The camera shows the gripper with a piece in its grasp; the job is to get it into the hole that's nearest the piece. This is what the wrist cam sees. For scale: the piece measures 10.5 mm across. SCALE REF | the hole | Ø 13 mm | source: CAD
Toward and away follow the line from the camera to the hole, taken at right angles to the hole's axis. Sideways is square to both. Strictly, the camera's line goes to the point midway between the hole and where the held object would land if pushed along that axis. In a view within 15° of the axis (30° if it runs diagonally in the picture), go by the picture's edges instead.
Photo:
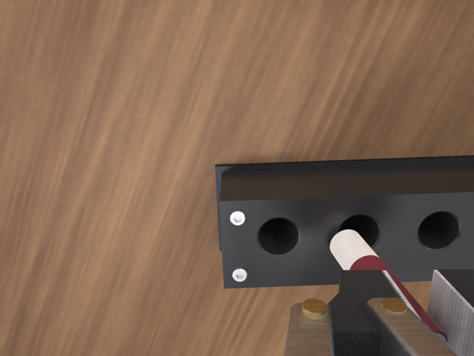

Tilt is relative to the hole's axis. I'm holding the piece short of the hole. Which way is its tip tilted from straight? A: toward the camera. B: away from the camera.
A

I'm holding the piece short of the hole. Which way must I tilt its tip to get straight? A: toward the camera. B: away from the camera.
B

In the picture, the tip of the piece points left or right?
left

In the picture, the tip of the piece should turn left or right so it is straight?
right

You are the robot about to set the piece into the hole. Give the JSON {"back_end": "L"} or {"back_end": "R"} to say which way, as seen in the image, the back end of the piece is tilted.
{"back_end": "R"}

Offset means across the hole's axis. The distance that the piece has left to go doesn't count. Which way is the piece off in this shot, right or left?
It's off to the left.

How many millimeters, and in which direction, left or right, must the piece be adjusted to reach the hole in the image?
5 mm, right

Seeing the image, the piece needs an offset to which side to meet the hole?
The right
